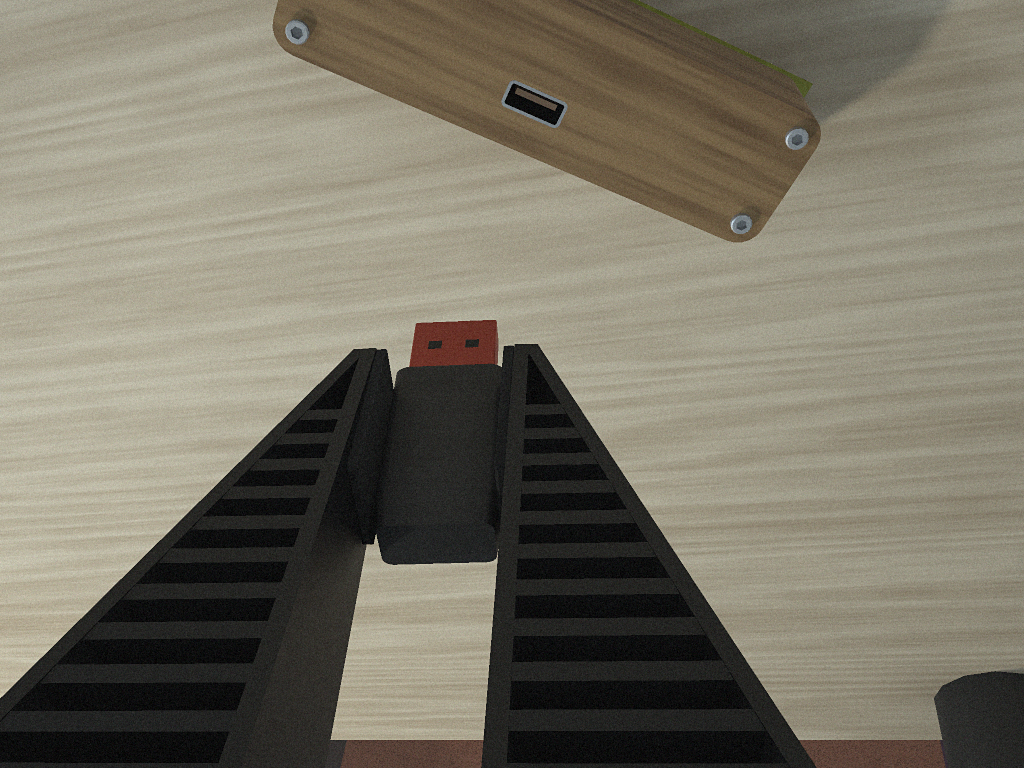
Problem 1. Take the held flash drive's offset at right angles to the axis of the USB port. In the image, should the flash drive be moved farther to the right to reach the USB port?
Yes

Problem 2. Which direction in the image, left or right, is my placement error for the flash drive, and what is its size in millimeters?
Left, 10 mm

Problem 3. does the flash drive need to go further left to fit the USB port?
no

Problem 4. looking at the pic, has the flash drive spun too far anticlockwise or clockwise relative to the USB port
anticlockwise

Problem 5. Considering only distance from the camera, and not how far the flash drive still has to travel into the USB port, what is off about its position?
It is too far from the camera

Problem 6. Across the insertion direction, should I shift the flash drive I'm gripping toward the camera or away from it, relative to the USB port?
I should shift it toward the camera.

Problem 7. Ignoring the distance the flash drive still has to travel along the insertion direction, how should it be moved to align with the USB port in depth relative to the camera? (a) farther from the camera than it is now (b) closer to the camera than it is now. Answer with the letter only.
b

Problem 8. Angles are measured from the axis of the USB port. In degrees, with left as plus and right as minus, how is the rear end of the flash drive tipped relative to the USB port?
-2°

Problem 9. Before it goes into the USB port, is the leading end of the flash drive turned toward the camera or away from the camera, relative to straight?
toward
